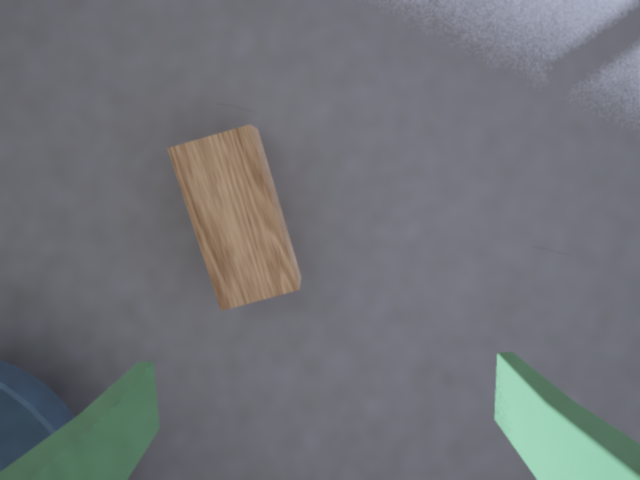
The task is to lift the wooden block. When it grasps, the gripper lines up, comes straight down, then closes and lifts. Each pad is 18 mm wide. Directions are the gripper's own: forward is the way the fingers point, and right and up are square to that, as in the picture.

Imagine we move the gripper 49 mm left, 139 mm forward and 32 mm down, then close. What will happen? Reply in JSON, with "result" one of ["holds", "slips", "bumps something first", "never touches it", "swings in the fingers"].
{"result": "never touches it"}

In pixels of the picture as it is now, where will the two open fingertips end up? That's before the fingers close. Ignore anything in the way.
[168, 323] and [312, 319]

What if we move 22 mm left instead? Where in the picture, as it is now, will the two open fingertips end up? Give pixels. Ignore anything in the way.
[69, 398] and [408, 389]

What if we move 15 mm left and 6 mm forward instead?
[106, 386] and [428, 377]

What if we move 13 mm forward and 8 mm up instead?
[172, 343] and [477, 335]

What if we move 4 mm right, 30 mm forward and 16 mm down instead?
[208, 393] and [468, 386]

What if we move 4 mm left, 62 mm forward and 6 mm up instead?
[203, 298] and [420, 292]

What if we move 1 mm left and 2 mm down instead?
[153, 402] and [491, 393]

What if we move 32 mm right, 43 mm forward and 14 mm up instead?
[293, 289] and [539, 282]
